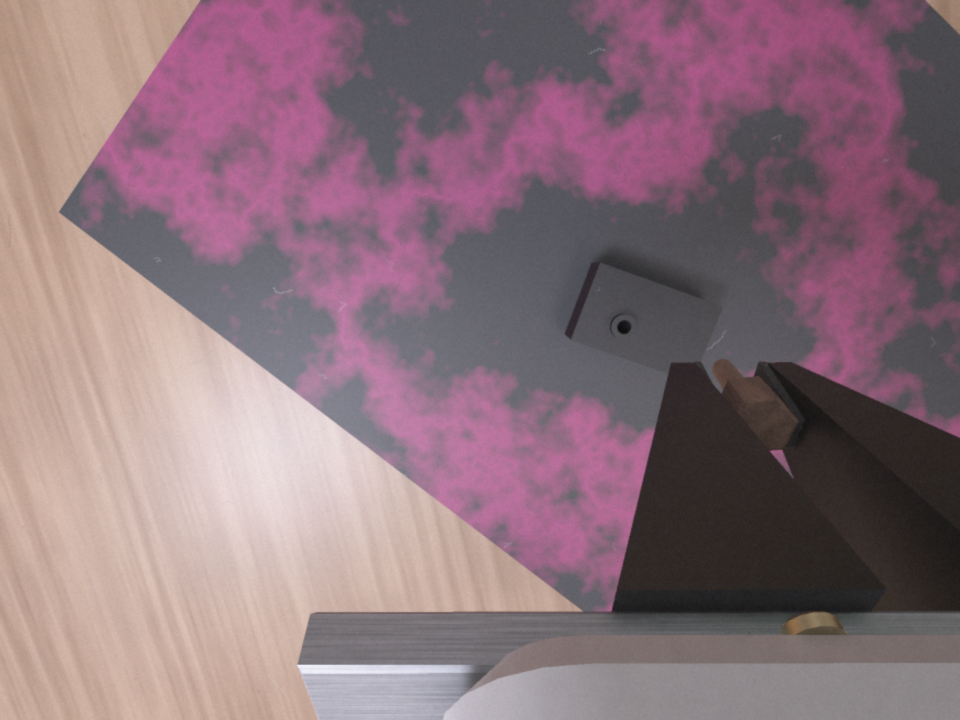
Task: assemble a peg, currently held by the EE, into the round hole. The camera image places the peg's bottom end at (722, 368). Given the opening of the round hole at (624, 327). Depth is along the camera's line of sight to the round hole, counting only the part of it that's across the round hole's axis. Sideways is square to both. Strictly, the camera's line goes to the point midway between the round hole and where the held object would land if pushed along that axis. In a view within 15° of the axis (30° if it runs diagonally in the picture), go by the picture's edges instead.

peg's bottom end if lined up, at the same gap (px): (714, 368)
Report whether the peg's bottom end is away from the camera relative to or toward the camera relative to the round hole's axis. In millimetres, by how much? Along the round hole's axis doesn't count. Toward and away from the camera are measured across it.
1.7 mm away
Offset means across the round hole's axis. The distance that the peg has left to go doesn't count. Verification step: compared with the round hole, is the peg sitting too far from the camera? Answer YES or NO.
YES
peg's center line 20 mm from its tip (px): (738, 390)
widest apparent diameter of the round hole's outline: 15 px
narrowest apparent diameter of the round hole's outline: 14 px
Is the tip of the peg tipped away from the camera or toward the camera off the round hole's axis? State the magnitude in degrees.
13.0 degrees away
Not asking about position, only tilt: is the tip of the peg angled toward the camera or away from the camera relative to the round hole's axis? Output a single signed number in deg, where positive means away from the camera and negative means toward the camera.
13.0
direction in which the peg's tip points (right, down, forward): [0.26, -0.19, 0.95]
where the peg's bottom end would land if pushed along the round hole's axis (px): (629, 327)
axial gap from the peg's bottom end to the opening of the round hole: 82.3 mm
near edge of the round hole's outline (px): (617, 324)
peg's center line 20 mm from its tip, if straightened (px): (766, 388)
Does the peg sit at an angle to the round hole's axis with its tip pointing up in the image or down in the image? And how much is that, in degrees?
7.3 degrees up
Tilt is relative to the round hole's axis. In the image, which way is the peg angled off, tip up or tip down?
Tip up
